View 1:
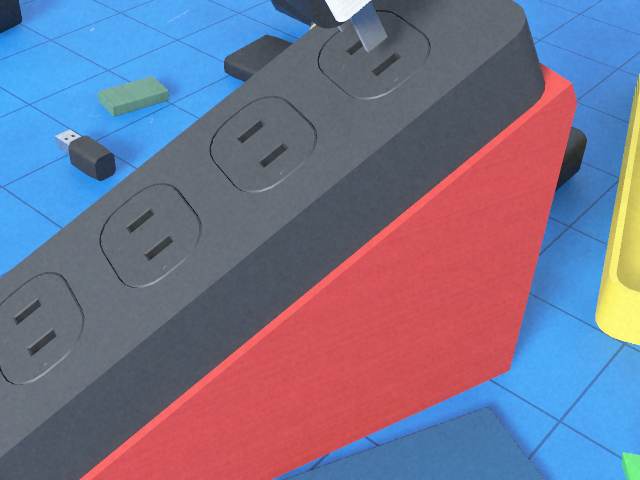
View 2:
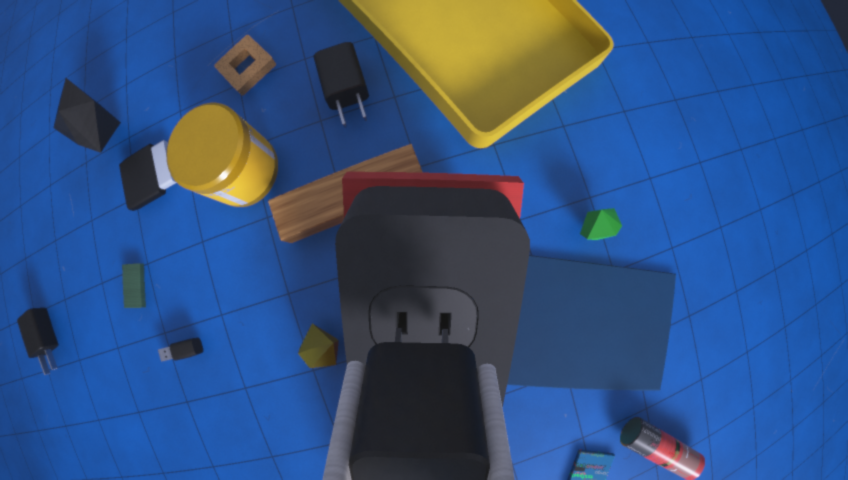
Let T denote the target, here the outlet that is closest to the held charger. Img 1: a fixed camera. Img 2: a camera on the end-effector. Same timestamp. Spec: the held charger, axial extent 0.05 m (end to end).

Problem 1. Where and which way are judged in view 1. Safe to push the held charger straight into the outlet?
Yes. It's lined up and straight, so slide it straight in.
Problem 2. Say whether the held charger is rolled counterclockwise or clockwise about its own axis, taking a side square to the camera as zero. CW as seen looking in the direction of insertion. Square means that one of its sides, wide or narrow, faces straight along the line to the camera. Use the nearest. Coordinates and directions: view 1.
counterclockwise
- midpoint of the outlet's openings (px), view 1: (372, 53)
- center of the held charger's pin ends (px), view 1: (363, 34)
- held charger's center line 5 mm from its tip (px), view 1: (356, 20)
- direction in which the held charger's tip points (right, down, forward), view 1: [0.38, 0.53, 0.75]
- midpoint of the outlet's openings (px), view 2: (423, 323)
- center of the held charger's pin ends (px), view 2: (421, 336)
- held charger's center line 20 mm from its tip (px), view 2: (420, 386)
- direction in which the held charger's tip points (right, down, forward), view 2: [0.00, -0.43, 0.90]
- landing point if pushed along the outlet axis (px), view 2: (422, 323)
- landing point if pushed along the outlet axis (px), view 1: (372, 52)
